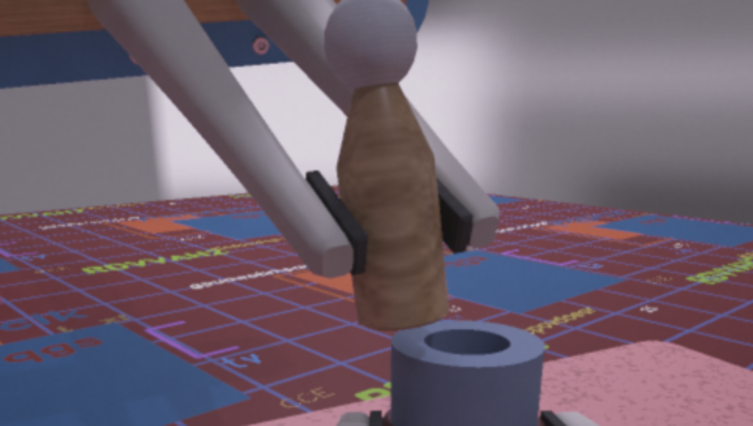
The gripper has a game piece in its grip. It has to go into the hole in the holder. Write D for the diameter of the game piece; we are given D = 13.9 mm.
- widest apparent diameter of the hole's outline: 87 px
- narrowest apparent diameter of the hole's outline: 26 px
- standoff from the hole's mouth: 6.8 mm
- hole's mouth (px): [467, 341]
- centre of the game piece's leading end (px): [403, 318]
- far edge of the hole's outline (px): [465, 329]
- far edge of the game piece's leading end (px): [405, 307]
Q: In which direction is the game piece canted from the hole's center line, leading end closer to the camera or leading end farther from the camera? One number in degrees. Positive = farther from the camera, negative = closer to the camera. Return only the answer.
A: 0
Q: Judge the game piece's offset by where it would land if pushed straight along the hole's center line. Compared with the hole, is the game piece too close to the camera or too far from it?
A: Too close
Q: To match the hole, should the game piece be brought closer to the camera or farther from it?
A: Farther
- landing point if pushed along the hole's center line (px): [402, 360]
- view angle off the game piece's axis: 75 degrees
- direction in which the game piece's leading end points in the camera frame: [0.13, 0.94, 0.32]
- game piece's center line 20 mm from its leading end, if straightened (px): [405, 181]
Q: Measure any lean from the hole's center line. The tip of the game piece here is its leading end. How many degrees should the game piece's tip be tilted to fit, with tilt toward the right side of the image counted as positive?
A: -8°
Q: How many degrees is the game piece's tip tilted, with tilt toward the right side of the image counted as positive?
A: 8°
